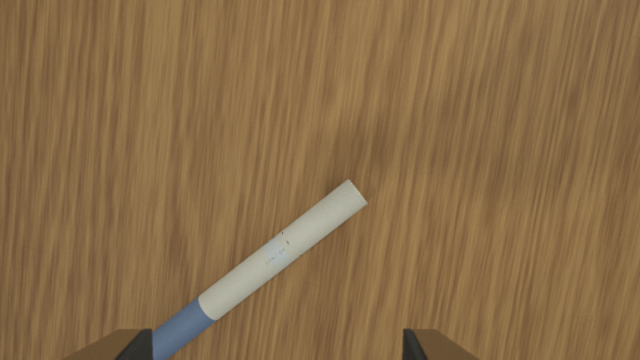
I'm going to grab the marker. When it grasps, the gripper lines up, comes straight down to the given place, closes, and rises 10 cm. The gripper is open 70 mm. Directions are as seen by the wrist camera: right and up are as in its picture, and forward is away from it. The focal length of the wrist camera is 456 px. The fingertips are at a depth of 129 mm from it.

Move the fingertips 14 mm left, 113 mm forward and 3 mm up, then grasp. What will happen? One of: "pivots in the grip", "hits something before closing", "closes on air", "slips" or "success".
success

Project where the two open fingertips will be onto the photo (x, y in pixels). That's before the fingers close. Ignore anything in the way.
(205, 266) and (337, 266)
